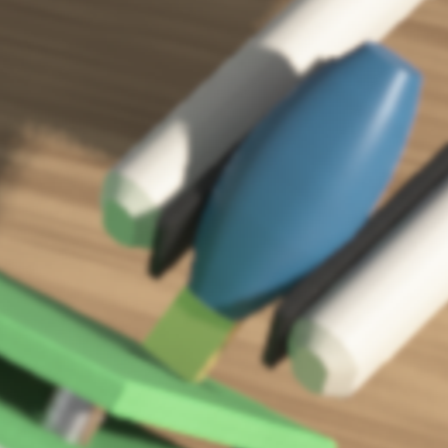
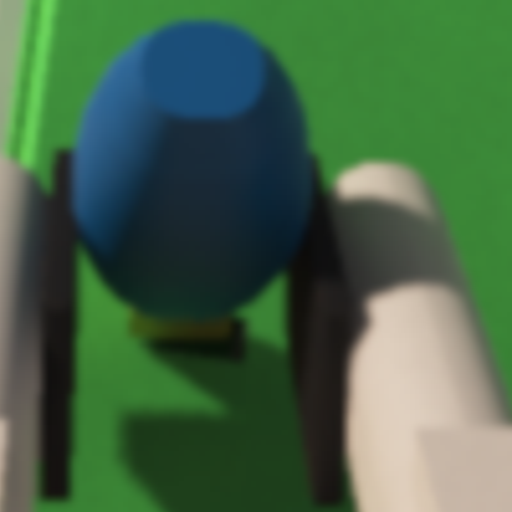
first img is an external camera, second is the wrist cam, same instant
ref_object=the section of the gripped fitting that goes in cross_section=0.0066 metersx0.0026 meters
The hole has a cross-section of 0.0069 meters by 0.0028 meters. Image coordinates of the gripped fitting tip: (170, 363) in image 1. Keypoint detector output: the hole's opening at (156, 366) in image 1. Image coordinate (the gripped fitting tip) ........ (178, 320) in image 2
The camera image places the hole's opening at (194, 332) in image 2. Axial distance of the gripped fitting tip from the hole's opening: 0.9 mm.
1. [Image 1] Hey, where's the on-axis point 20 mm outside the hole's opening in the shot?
(245, 193)
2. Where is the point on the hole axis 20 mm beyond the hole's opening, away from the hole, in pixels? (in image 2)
(272, 276)
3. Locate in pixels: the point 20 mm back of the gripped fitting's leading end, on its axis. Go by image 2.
(189, 204)
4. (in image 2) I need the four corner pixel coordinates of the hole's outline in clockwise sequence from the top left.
(146, 303), (246, 319), (241, 361), (141, 345)
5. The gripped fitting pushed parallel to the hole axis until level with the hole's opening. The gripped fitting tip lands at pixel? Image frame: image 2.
(175, 322)
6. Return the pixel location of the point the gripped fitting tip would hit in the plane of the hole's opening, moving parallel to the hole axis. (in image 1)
(166, 371)
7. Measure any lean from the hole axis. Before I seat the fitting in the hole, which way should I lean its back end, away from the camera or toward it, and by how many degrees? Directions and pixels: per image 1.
Away from the camera, by 13 degrees.
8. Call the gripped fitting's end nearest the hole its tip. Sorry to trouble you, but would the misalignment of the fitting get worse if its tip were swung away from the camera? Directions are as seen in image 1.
Yes
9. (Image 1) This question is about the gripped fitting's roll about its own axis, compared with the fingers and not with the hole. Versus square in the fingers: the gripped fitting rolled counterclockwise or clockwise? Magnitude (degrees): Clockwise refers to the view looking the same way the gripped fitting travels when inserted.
0°
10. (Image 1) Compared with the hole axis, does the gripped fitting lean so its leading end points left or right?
Left
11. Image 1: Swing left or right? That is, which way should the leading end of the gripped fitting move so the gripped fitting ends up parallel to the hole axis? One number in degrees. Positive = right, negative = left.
+8
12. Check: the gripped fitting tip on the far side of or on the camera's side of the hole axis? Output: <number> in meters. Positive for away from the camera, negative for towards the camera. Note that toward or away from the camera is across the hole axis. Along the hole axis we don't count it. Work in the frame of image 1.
-0.0009
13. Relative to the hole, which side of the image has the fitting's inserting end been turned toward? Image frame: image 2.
Right
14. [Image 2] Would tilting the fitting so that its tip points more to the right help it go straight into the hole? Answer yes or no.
no
